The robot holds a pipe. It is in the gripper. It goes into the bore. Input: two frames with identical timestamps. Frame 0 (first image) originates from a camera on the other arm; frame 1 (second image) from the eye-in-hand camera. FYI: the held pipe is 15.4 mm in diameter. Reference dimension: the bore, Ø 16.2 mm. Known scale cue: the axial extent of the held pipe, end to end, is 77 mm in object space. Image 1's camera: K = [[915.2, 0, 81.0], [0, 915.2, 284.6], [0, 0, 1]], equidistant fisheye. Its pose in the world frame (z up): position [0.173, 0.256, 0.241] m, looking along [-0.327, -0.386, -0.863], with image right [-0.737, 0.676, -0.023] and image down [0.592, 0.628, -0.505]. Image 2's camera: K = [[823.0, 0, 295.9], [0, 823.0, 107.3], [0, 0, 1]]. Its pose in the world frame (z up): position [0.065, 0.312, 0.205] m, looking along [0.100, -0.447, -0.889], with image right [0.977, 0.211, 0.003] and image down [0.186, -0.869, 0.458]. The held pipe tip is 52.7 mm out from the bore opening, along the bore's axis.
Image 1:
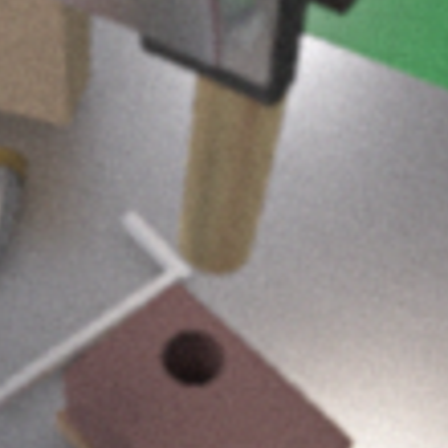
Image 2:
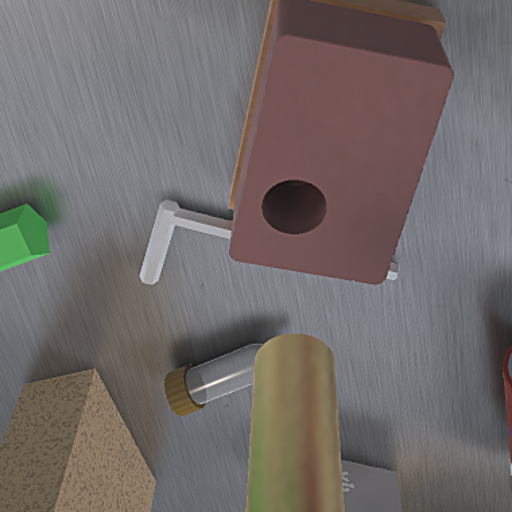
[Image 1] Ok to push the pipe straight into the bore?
Yes. It's lined up and straight, so push it straight in.
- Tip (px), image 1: (215, 243)
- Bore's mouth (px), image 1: (193, 358)
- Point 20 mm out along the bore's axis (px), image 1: (200, 320)
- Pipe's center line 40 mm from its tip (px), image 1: (238, 110)
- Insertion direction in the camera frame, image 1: [0.02, 0.51, 0.86]
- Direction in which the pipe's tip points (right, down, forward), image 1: [0.03, 0.50, 0.86]
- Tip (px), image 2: (294, 363)
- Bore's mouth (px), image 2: (294, 207)
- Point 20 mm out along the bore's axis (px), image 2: (294, 257)
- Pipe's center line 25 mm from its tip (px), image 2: (295, 476)
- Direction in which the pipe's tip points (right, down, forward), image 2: [-0.01, -0.46, 0.89]
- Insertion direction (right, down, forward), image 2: [0.00, -0.46, 0.89]
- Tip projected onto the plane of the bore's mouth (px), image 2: (294, 207)
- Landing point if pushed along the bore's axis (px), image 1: (193, 358)
